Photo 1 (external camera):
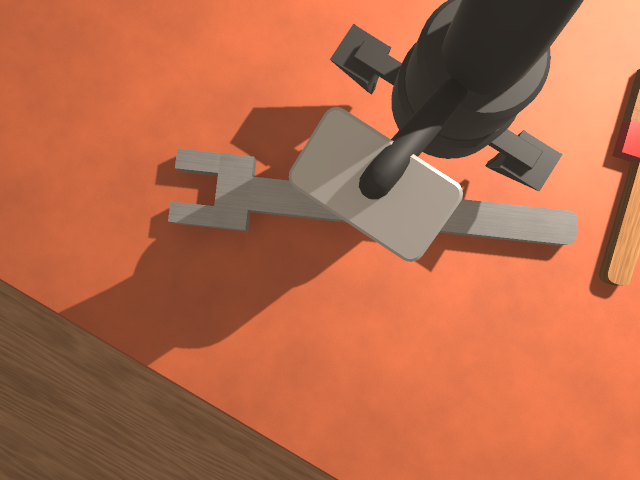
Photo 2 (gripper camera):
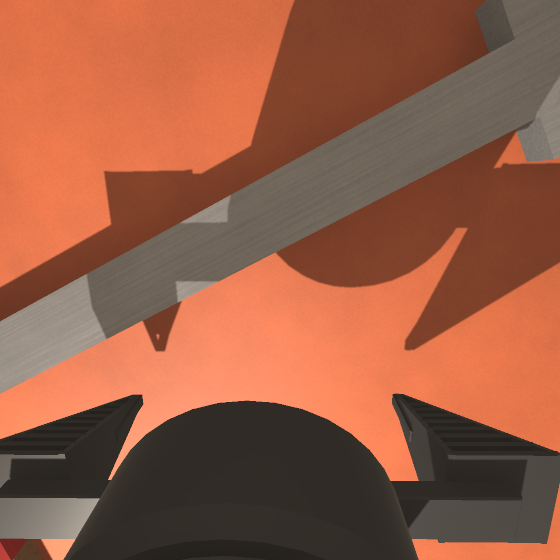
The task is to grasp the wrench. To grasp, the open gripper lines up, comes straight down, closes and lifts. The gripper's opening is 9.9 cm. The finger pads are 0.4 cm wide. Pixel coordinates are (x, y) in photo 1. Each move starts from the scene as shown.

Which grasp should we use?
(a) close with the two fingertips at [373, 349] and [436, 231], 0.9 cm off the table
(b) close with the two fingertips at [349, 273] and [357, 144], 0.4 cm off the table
(b)
